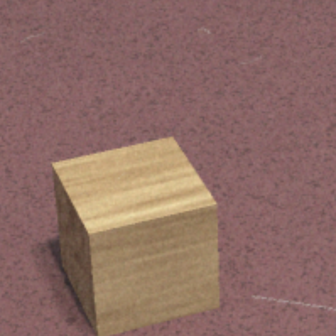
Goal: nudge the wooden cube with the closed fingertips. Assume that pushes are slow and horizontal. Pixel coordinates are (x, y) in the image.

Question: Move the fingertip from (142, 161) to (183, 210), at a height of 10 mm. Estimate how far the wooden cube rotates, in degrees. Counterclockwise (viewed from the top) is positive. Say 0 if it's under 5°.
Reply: -14
